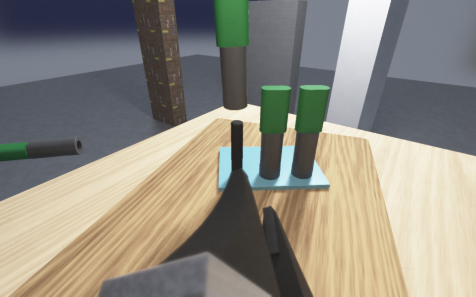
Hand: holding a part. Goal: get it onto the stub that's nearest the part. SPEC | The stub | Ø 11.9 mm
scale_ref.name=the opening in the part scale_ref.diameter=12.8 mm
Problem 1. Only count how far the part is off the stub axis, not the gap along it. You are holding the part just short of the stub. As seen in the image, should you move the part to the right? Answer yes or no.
Yes
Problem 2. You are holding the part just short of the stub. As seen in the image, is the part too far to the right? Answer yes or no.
No
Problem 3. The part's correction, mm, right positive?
1.4 mm
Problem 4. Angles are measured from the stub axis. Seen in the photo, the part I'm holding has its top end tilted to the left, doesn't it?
Yes
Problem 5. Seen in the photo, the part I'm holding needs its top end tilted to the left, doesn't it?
No
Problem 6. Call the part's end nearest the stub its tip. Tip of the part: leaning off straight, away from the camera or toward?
Away
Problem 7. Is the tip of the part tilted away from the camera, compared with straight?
Yes
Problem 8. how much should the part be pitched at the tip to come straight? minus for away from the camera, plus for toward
+3°
